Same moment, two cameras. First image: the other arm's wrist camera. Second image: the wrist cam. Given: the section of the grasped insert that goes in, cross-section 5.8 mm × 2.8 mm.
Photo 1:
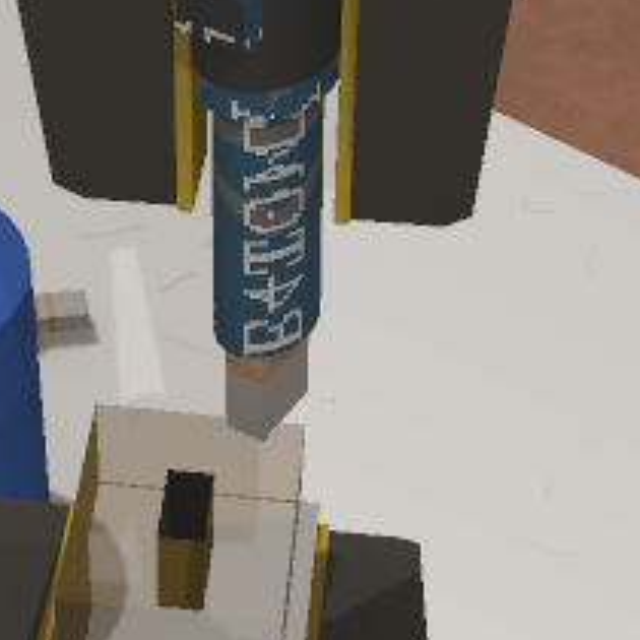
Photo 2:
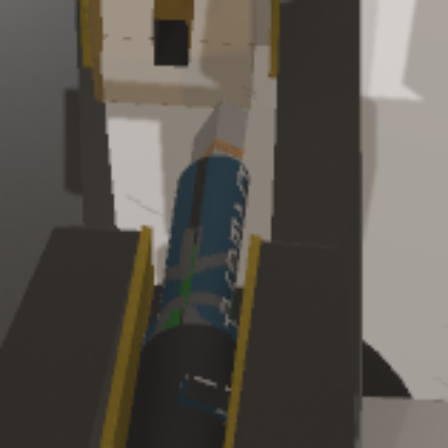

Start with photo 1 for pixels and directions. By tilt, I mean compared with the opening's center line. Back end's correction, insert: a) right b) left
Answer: a
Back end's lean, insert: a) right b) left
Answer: b
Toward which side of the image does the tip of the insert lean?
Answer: Right
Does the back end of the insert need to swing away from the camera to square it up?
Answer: No
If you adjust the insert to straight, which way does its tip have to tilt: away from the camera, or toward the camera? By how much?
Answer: Away from the camera, 4 degrees
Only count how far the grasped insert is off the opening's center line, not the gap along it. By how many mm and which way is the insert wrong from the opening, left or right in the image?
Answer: 5.4 mm right
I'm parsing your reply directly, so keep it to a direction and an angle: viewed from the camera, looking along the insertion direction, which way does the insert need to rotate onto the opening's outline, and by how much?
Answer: counterclockwise 26°
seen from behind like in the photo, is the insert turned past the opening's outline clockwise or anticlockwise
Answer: clockwise
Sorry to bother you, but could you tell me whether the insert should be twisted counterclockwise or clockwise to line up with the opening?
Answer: Counterclockwise
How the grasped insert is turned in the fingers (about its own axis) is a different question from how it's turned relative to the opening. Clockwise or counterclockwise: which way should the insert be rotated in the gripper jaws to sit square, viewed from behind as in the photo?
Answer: Counterclockwise
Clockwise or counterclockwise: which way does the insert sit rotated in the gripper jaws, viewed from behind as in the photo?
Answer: Clockwise
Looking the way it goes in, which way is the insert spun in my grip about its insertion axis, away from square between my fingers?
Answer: Clockwise
